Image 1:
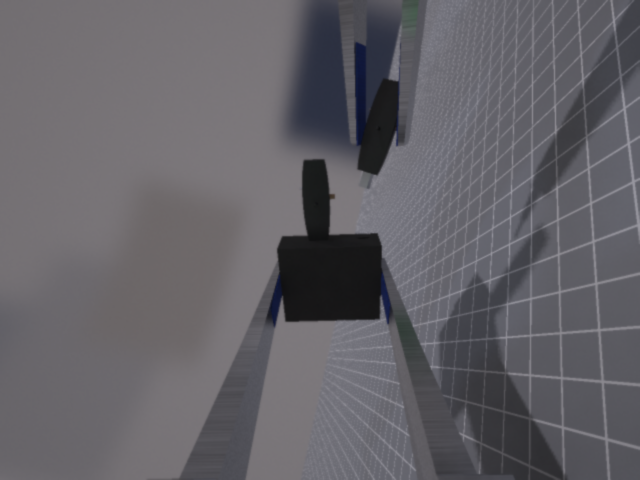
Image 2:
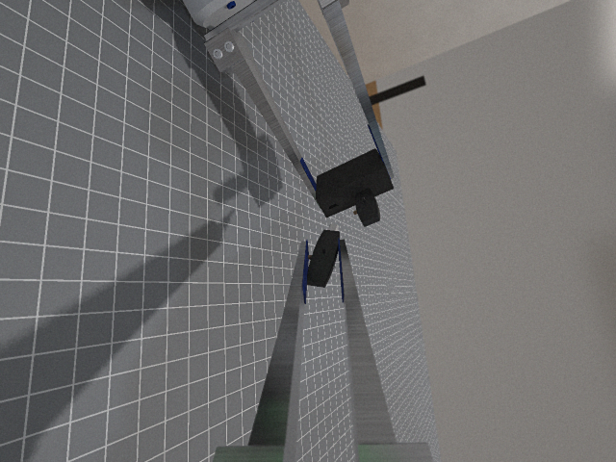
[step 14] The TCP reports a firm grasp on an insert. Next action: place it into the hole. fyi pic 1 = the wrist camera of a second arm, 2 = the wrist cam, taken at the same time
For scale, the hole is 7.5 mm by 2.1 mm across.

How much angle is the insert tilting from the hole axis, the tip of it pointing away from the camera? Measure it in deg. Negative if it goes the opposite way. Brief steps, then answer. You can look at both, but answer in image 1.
If it were straight, the insert would be seen about 77° from end-on
It's seen about 83° from end-on
Its tail end leans 83 - 77 = 6° away from the camera, so its tip points towards the camera
Answer: -6

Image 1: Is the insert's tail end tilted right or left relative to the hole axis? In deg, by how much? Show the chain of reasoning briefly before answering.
Tip at (363, 187)
30 mm back along its center line: (382, 121)
If it were straight, that would be at (363, 118)
The difference has a component of 19.8 px right
At about 2.3 px/mm, that's 19.8 / 2.3 = 8.6 mm
Its tail end leans asin(8.6 / 30) = 17° that way, so its tip points left
Answer: 17 degrees right

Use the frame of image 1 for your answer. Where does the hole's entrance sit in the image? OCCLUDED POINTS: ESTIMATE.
(362, 238)

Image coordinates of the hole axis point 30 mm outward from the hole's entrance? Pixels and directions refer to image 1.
(363, 178)

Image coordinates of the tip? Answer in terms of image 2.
(334, 224)

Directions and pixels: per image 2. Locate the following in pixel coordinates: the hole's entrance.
(333, 206)

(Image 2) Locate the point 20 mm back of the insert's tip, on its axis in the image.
(327, 247)

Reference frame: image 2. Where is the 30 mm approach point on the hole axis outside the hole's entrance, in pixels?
(334, 228)

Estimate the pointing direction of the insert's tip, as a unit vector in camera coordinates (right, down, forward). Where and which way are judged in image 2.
[0.23, -0.68, 0.70]

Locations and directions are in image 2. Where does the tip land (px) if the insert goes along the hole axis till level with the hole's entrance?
(332, 206)

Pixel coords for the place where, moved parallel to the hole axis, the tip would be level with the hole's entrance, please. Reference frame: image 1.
(362, 238)
